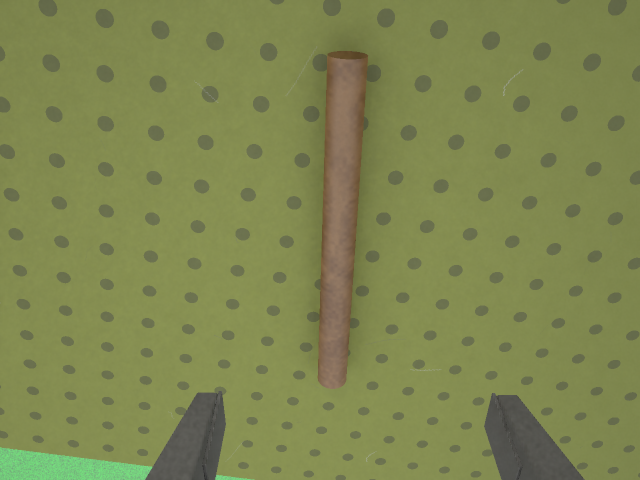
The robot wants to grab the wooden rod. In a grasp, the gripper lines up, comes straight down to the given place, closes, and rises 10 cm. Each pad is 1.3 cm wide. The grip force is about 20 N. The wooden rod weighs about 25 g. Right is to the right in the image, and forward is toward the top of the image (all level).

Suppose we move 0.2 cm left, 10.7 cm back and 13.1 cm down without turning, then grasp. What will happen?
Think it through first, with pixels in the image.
Open fingertips: (273, 361) and (394, 362)
Their height above the table: 0.8 cm
Way in: clear.
The fingers overlap it by 0.9 cm from their tips.
Width at the pads: 1.6 cm
Once gripped, the pads press on it head-on.
Weight: about 25 g
Center of mass: (338, 244), 8.0 cm horizontally from the middle of where it's gripped
The pads can hold that.
Answer: It's held firmly, and lifts cleanly.
